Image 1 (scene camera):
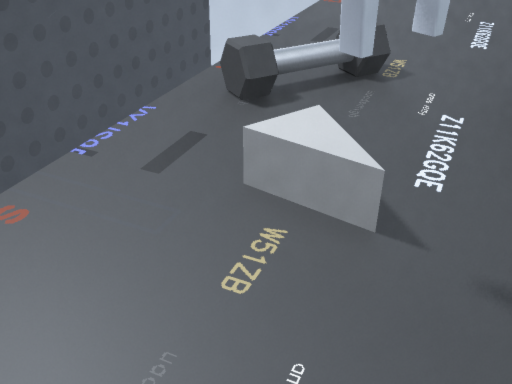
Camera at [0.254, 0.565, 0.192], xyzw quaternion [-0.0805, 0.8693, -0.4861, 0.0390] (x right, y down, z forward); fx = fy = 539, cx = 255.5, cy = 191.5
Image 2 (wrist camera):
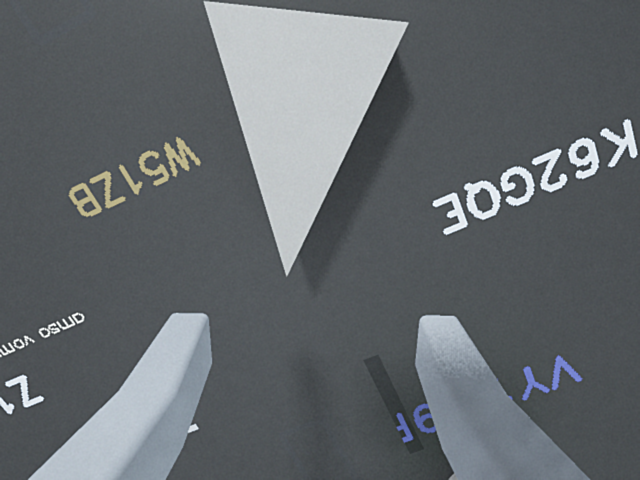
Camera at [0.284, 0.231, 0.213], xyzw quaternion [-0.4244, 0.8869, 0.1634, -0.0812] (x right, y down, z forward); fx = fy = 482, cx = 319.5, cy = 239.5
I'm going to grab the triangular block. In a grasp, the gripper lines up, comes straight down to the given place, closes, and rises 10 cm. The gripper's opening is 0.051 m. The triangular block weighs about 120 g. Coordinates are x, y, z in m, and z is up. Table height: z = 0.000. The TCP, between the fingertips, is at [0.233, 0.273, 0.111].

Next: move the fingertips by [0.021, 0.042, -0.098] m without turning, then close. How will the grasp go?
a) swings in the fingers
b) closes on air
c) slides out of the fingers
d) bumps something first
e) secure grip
d

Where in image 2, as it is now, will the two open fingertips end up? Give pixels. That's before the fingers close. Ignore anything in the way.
[153, 237] and [268, 238]

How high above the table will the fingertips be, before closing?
0.013 m

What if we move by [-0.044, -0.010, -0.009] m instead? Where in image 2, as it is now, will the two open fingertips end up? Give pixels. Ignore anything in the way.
[347, 406] and [525, 408]

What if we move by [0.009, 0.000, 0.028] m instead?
[148, 393] and [420, 395]

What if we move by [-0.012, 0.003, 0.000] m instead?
[233, 379] and [433, 381]

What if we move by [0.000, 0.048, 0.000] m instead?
[80, 438] and [270, 439]

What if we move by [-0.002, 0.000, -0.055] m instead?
[246, 258] and [390, 259]

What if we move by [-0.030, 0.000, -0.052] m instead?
[297, 316] and [436, 318]

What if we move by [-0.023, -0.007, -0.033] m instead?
[297, 319] and [456, 321]

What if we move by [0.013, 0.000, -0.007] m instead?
[181, 291] and [383, 293]
